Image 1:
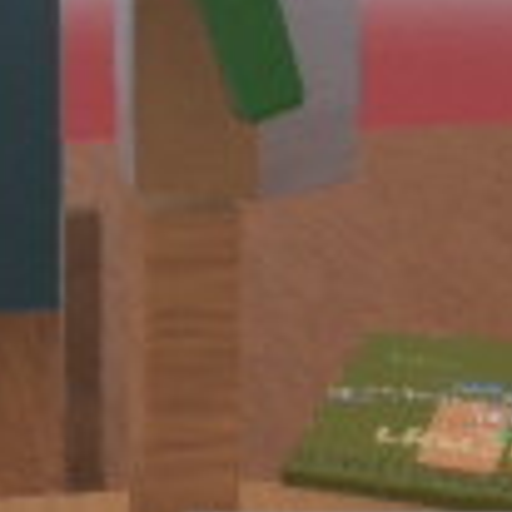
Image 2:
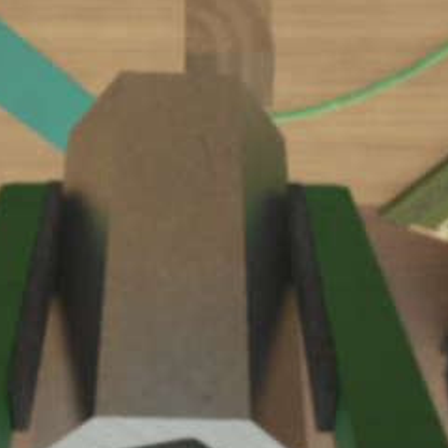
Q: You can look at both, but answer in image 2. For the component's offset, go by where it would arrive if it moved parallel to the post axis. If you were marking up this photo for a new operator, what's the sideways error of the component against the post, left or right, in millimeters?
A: Left, 7.7 mm

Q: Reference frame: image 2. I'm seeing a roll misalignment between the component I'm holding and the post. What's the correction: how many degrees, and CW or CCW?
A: 25° CW

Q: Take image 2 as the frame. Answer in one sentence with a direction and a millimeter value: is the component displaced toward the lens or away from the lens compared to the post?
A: It is displaced 4.5 mm away from the lens.

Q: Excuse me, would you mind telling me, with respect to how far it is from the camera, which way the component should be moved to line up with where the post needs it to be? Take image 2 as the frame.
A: Nearer the camera
